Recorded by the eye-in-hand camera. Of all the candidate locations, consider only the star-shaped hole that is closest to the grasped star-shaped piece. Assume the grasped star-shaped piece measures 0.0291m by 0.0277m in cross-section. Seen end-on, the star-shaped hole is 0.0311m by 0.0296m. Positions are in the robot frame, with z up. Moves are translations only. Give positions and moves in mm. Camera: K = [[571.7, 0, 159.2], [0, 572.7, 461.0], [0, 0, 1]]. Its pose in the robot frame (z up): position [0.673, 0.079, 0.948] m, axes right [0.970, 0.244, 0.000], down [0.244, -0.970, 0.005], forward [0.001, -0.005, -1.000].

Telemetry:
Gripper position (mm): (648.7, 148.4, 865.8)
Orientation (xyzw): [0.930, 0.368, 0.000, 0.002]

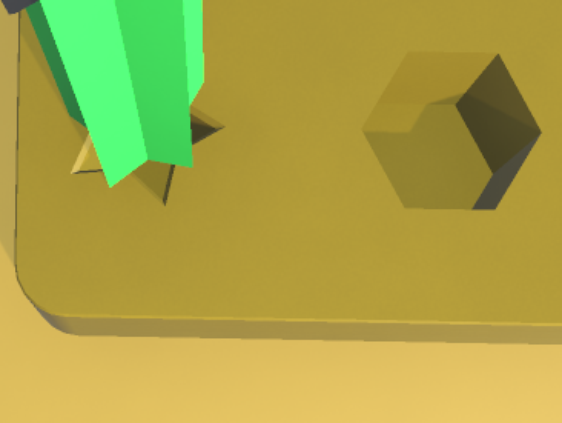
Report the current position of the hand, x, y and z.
(648.7, 148.4, 865.8)
